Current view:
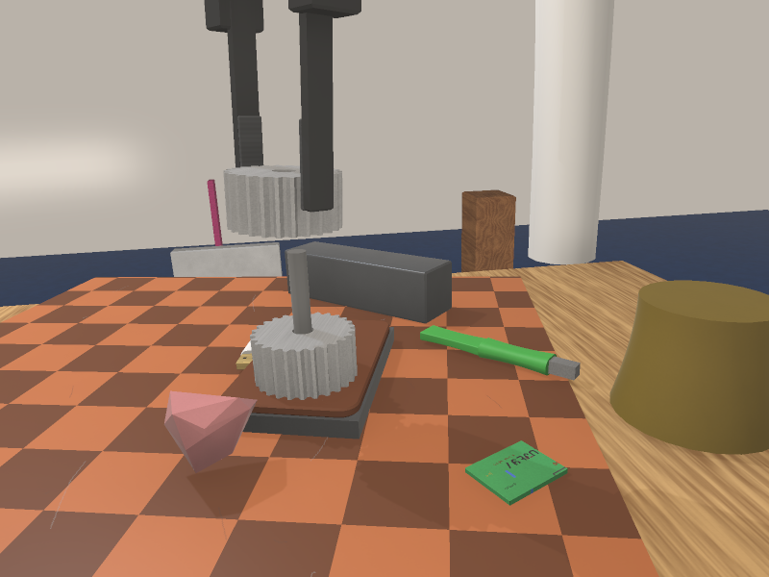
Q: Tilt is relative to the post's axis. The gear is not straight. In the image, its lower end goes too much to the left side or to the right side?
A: left

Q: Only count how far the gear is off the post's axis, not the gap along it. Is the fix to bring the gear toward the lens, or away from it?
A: Away from the lens, 5.7 mm.

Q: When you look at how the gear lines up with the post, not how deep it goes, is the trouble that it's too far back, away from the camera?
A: No

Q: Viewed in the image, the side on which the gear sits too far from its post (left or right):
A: Left

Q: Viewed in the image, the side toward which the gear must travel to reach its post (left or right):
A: Right
